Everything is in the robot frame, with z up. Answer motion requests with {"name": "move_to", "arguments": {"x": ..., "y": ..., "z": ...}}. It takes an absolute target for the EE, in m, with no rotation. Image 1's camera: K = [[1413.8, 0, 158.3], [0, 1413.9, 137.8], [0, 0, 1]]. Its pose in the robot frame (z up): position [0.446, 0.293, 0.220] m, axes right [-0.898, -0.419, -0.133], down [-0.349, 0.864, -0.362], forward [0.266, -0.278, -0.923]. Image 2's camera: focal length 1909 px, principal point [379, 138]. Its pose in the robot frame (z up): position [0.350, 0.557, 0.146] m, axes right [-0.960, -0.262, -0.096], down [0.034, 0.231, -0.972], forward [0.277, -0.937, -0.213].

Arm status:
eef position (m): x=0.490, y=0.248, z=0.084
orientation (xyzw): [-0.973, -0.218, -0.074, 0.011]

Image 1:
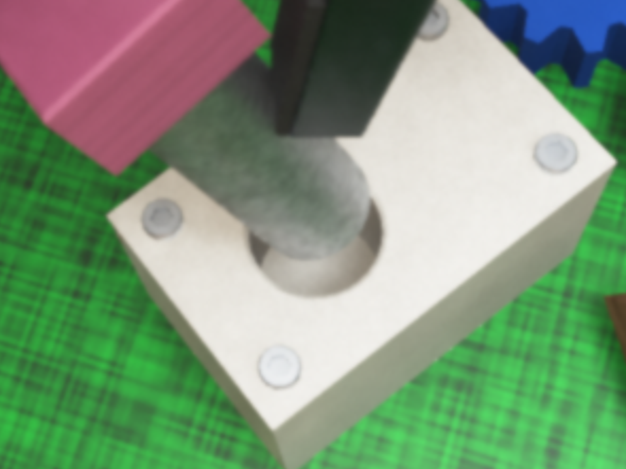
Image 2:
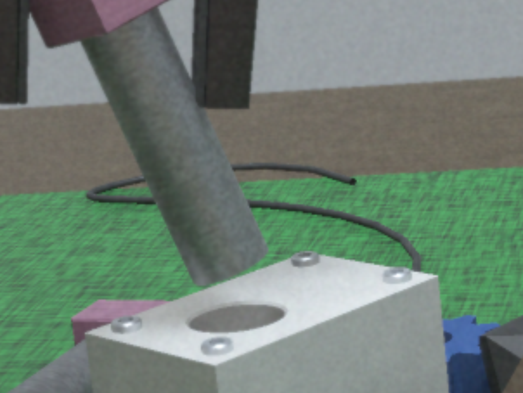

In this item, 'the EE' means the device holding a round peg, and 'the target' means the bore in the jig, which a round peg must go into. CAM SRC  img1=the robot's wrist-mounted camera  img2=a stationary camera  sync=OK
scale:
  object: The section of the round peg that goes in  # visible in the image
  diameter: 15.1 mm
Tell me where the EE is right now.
x=0.490, y=0.248, z=0.084

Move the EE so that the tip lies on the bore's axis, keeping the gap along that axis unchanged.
{"name": "move_to", "arguments": {"x": 0.490, "y": 0.248, "z": 0.084}}

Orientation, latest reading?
[-0.973, -0.218, -0.074, 0.011]
